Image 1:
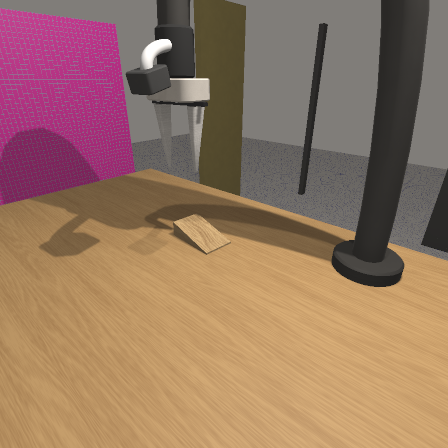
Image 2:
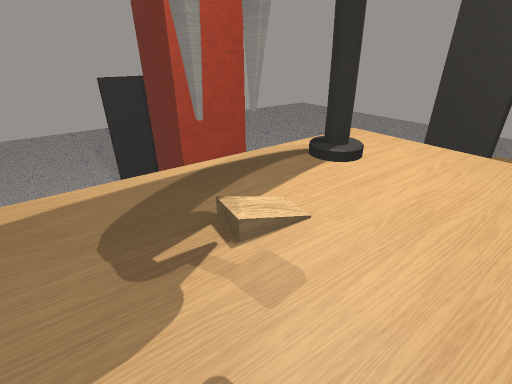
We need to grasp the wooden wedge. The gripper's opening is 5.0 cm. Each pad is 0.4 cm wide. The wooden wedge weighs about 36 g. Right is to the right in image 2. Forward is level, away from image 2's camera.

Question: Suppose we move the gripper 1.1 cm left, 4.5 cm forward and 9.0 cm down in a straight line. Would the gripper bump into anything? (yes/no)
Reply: no
